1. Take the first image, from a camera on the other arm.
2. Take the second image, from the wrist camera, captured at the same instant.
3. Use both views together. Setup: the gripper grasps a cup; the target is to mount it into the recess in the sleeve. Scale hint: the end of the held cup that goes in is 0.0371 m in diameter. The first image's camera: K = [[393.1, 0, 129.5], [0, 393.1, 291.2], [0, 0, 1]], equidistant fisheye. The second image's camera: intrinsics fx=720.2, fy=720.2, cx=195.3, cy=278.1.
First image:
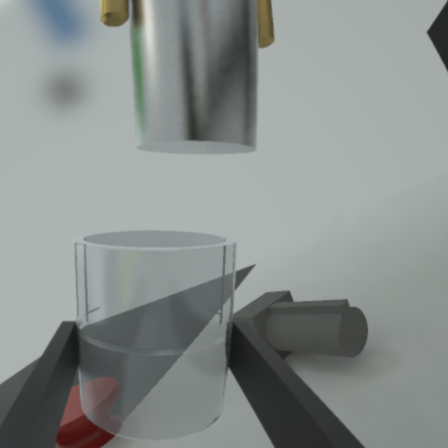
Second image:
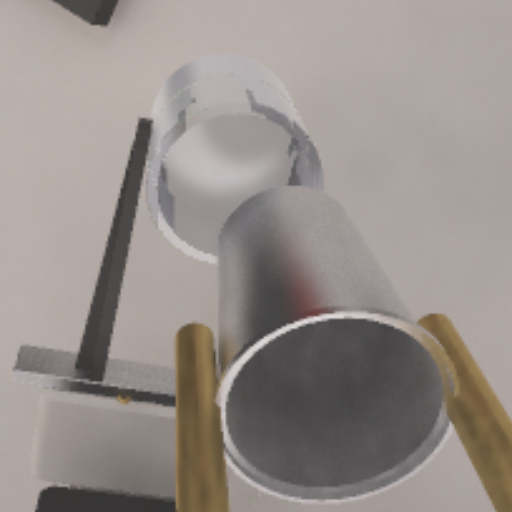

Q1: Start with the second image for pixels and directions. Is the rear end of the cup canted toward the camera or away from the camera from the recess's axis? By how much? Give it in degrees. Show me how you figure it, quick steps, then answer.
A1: Tip at [286, 250]
50 mm back along its center line: [320, 365]
If it were straight, that would be at [320, 365]
The difference has a component of 0.0 px toward the camera
At about 3.88 px/mm, that's 0.0 / 3.88 = 0.0 mm
Its rear end leans asin(0.0 / 50) = 0° that way
=> 0 degrees

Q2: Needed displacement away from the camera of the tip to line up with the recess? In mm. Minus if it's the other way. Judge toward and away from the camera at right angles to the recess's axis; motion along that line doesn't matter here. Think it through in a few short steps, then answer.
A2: The second image: tip at [286, 250], recess at [234, 189]
The first image: tip at [196, 148], recess at [154, 237]
Let g be the gap along the axis, d the offset away from the second image's camera, and s the offset to the right in the second image
s ≈ 9.9 mm
In the second image it looks 18.6 mm out along the axis: 0.4 g + 0.92 d - 0.05 s = 18.6
In the first image it looks 27.9 mm out along the axis: 0.99 g - 0.1 d + 0.06 s = 27.9
Solving: g = 28.4 mm, d = 8.4 mm
=> -8.4
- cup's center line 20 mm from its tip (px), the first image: [195, 87]
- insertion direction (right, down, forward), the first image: [0.01, 0.97, 0.25]
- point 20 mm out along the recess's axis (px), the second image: [240, 218]
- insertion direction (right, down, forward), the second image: [-0.03, -0.50, 0.86]
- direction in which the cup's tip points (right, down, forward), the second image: [-0.03, -0.50, 0.86]
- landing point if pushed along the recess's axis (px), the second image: [273, 206]
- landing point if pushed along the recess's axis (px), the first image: [195, 238]

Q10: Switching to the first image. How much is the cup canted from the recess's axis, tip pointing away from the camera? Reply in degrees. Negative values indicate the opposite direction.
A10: 0
